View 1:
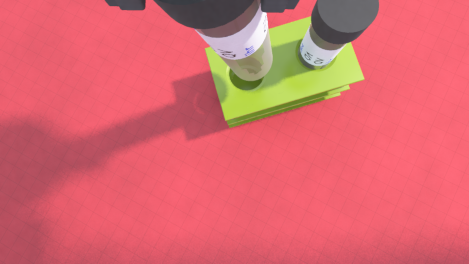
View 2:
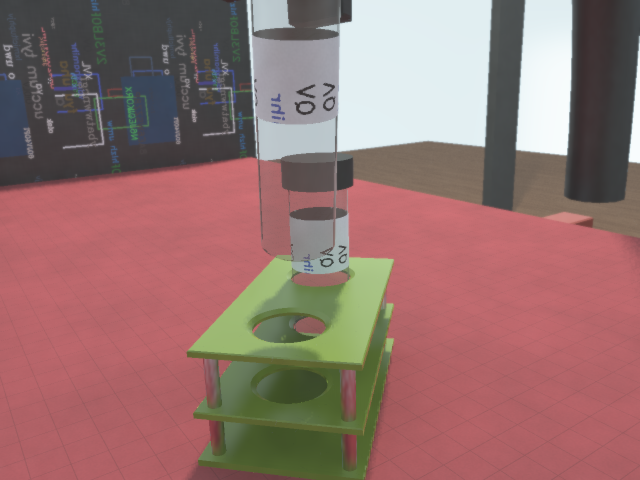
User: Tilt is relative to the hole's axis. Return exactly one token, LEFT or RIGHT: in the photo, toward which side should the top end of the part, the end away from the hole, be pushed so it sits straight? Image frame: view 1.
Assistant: RIGHT
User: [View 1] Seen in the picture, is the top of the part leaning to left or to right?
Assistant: left
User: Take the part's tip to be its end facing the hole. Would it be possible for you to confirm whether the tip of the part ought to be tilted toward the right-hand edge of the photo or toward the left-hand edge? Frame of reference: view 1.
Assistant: It ought to be tilted toward the left-hand edge.
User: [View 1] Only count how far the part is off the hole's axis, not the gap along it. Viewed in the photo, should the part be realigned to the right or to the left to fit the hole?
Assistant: Left
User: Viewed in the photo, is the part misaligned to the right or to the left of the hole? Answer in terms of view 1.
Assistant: Right
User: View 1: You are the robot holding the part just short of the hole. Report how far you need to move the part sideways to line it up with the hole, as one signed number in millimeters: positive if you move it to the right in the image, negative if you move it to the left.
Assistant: -3.1 mm
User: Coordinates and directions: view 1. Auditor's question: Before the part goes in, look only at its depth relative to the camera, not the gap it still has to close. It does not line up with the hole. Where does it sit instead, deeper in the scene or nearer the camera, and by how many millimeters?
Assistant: Nearer the camera, 3.4 mm
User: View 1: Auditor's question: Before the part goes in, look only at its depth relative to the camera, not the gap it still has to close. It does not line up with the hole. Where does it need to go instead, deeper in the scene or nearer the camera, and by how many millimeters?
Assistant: Deeper in the scene, 3.4 mm
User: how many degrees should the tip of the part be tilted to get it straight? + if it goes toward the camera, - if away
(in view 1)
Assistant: +8°
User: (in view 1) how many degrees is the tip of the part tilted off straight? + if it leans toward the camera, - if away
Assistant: -8°
